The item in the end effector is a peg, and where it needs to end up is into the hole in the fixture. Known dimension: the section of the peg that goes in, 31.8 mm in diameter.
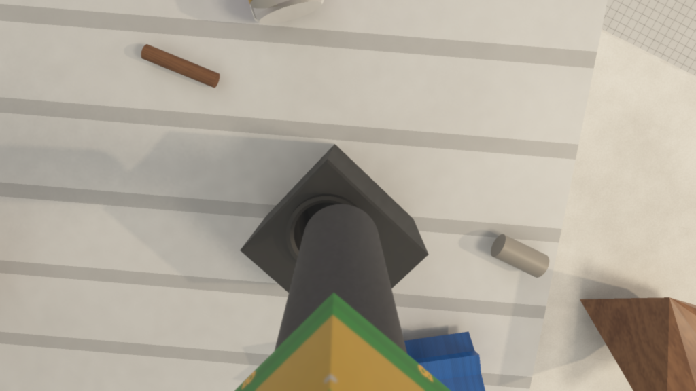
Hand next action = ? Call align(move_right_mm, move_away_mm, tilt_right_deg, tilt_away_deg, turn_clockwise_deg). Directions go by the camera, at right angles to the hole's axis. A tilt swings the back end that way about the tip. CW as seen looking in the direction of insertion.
align(-6.4, 7.9, -3, -1, 0)
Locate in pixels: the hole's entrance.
[327, 236]
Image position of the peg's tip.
[341, 238]
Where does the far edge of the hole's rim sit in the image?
[321, 267]
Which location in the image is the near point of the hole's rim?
[332, 203]
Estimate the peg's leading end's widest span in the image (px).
65
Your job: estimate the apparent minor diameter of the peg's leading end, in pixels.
61
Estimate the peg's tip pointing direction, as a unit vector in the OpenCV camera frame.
[-0.01, -0.25, 0.97]
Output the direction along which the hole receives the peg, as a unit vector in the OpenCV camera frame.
[0.03, -0.23, 0.97]
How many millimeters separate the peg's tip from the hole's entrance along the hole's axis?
23 mm
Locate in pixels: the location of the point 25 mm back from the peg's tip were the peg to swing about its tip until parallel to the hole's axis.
[338, 260]
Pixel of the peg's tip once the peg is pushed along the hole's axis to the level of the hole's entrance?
[343, 222]
